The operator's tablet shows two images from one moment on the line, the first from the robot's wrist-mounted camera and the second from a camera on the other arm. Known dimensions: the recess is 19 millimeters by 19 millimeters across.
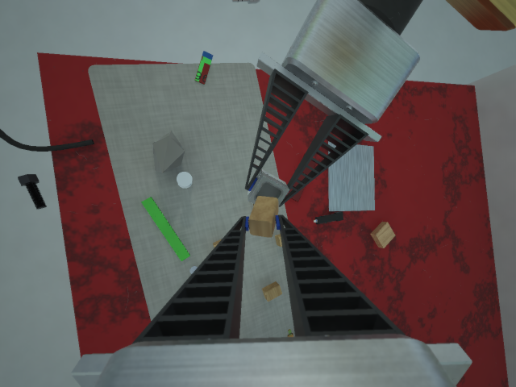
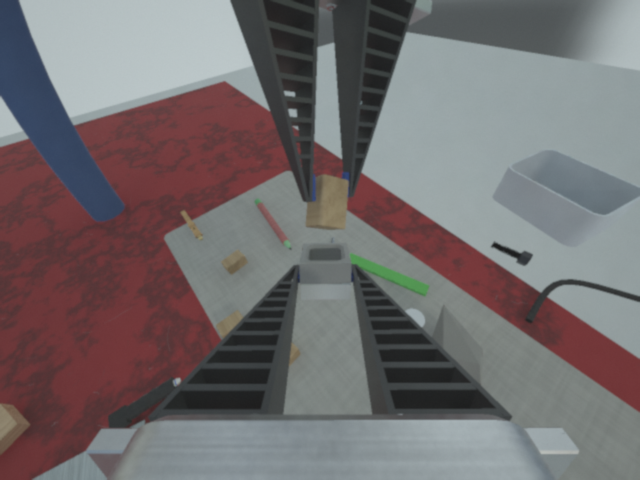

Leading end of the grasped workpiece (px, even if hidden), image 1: (267, 204)
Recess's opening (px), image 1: (268, 195)
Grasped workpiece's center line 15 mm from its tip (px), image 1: (264, 217)
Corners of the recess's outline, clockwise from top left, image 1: (265, 182), (283, 191), (272, 208), (254, 199)
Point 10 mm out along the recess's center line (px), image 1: (269, 200)
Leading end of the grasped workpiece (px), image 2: (325, 228)
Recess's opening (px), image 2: (325, 251)
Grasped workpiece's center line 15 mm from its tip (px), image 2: (326, 202)
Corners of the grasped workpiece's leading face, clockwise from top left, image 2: (304, 226), (320, 225), (346, 229), (328, 230)
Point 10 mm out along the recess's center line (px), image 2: (324, 235)
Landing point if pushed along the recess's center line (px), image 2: (325, 249)
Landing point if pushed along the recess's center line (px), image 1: (266, 198)
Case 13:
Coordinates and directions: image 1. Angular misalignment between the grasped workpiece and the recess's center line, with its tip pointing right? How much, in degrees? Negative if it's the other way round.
20
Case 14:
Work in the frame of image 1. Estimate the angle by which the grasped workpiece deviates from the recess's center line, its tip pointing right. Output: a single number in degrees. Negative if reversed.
20
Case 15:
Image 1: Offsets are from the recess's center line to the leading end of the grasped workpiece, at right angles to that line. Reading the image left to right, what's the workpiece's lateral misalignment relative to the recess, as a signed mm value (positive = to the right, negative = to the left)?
-2 mm
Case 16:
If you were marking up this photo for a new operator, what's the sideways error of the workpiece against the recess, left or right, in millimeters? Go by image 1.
Left, 2 mm
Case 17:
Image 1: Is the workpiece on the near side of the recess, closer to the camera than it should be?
No
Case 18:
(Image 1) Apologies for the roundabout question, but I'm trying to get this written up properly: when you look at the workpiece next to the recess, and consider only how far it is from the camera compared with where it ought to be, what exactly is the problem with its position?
It's too far from the camera
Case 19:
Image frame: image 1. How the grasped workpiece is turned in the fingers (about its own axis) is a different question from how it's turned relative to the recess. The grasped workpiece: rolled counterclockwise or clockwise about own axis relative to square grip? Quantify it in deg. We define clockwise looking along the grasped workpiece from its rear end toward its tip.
2° counterclockwise
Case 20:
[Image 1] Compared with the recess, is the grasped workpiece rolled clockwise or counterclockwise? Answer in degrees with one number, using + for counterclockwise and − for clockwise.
33
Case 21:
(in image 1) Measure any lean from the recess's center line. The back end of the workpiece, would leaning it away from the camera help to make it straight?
No
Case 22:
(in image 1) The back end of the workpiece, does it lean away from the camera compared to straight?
Yes
